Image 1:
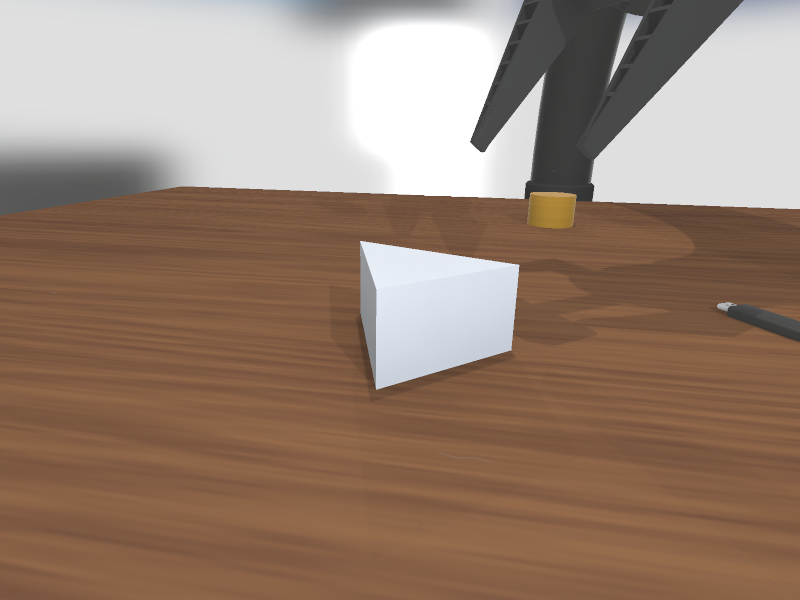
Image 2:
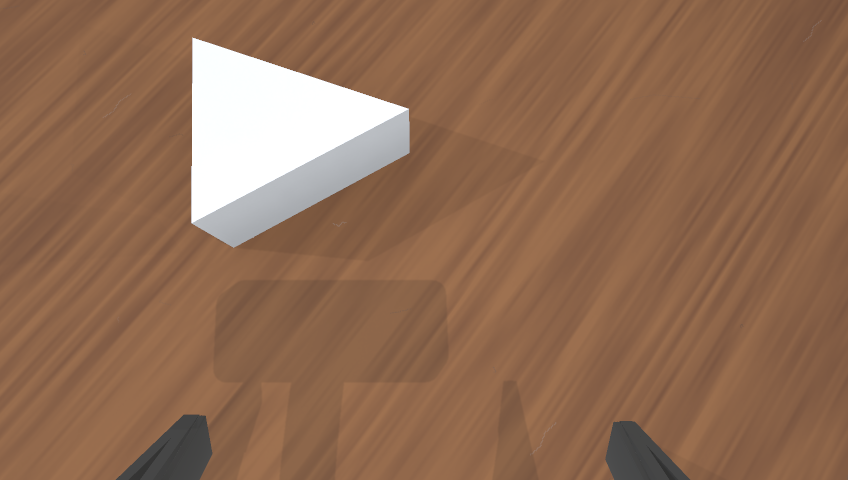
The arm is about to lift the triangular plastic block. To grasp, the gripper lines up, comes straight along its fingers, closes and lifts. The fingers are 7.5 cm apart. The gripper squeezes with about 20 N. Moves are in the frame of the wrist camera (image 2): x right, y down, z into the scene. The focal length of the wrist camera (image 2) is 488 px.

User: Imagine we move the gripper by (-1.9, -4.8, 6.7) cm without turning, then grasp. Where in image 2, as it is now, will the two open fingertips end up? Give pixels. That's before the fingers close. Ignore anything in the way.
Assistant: (242, 204) and (473, 210)

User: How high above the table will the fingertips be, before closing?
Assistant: 1.7 cm

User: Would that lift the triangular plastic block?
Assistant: No.
